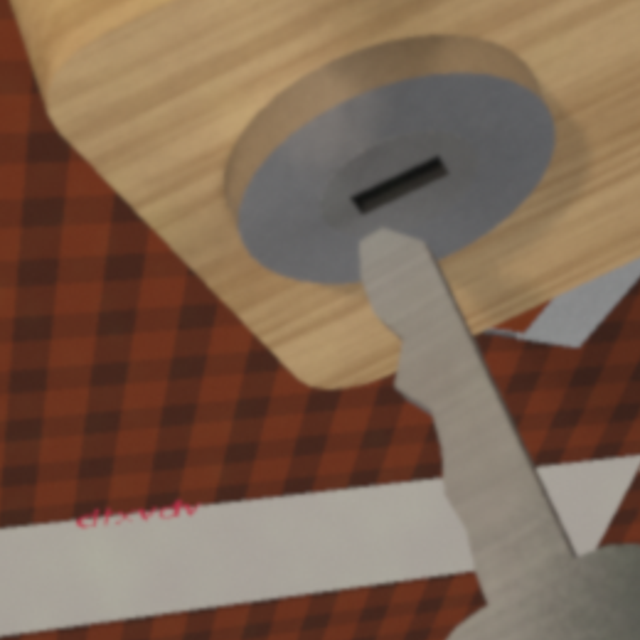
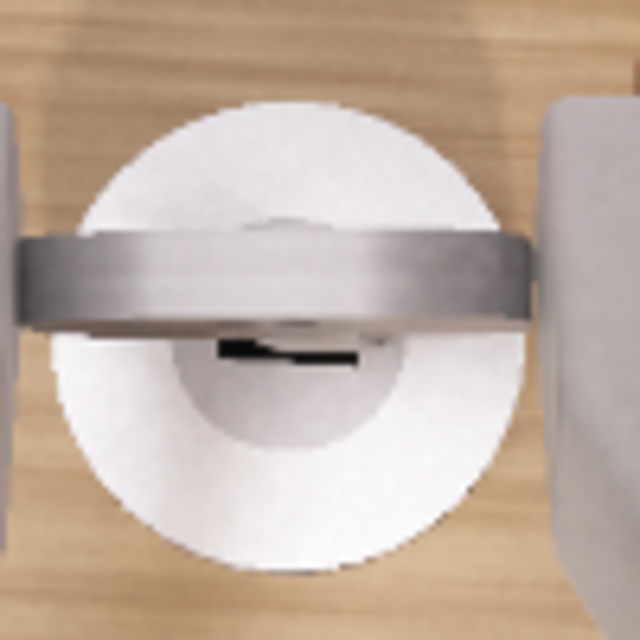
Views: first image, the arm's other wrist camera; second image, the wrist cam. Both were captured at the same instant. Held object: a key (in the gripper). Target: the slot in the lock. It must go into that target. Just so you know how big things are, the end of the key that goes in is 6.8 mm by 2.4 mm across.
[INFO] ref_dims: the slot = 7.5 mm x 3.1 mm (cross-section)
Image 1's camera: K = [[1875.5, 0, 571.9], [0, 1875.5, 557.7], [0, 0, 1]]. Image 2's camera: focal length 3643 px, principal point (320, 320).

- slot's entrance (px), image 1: (399, 185)
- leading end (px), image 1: (377, 242)
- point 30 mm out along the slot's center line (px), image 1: (537, 523)
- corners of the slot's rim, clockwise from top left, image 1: (349, 197), (438, 154), (449, 173), (362, 215)
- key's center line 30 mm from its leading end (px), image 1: (525, 564)
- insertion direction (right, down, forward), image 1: [-0.36, -0.87, 0.34]
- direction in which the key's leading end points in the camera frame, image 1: [-0.39, -0.82, 0.43]
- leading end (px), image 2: (348, 329)
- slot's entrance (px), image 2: (288, 334)
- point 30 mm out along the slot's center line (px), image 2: (273, 253)
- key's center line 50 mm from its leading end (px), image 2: (263, 277)
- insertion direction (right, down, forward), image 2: [0.02, 0.13, 0.99]
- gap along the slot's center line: 4 mm
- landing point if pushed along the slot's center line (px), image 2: (348, 338)
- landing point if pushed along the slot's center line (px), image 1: (361, 203)
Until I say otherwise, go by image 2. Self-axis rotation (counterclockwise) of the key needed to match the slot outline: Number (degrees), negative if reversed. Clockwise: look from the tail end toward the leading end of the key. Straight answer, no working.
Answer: -3.4
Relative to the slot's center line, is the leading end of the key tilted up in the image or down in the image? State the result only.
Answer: up
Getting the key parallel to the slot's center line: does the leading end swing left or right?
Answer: left
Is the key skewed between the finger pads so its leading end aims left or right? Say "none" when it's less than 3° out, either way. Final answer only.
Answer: right
